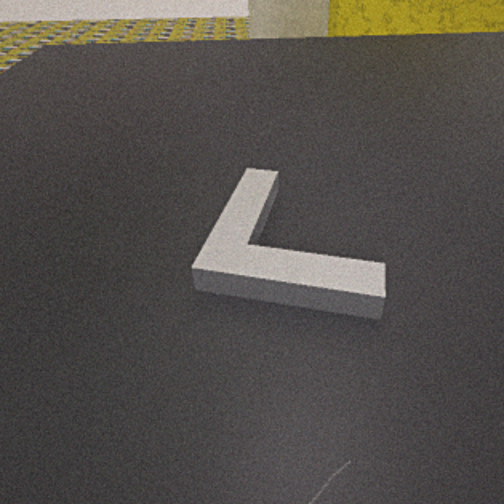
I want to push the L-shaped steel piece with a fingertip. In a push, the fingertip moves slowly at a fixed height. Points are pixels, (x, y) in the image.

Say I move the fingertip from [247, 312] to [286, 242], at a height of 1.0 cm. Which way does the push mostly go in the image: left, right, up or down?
up

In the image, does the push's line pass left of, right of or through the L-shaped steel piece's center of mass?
Right of it

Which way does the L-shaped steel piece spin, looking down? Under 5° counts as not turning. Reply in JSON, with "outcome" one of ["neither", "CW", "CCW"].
{"outcome": "CCW"}
